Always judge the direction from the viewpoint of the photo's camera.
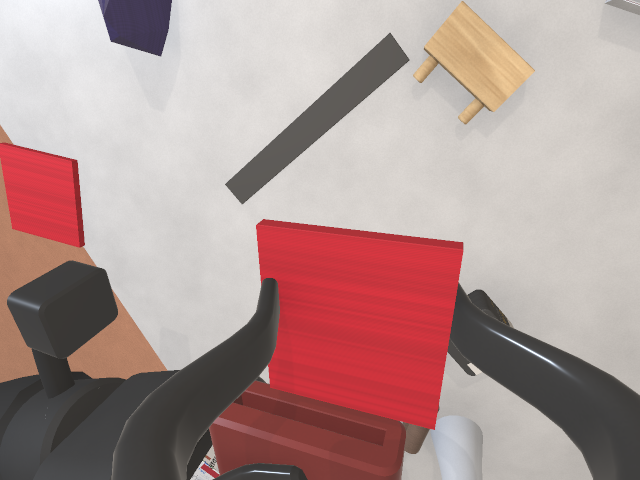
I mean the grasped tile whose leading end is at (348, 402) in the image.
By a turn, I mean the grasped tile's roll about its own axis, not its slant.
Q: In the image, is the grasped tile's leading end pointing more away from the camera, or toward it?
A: Away
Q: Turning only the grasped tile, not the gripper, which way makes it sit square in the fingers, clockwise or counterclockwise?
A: Counterclockwise
